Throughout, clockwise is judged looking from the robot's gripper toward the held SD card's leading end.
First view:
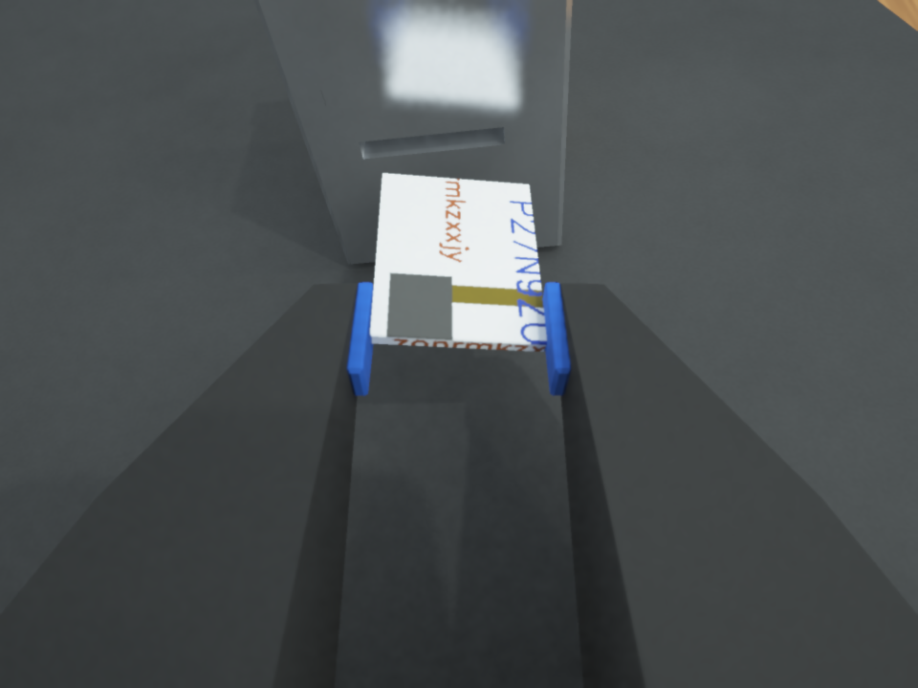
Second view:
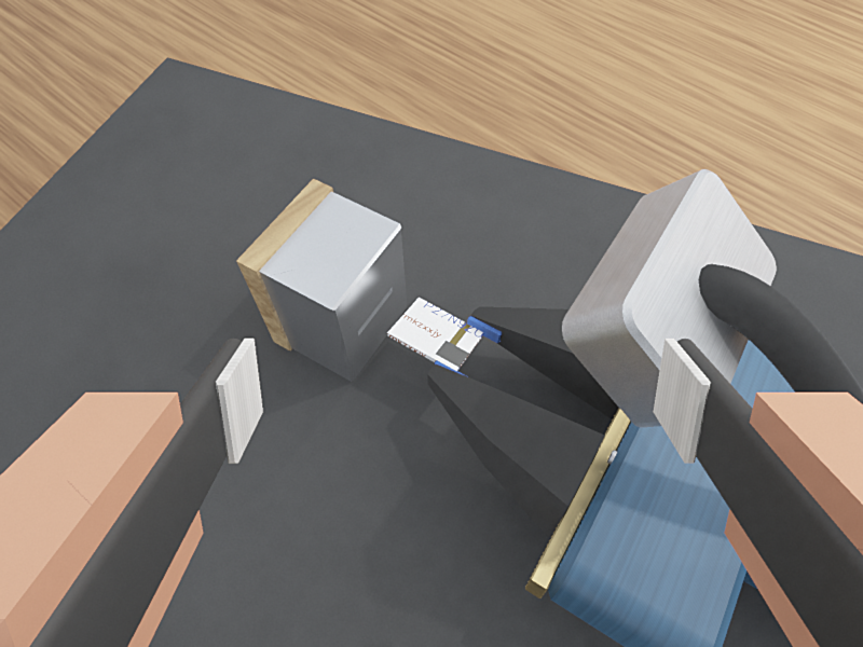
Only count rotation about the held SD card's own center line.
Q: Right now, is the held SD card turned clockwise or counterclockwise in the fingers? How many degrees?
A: Clockwise, 7°

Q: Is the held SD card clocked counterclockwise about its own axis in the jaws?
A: No
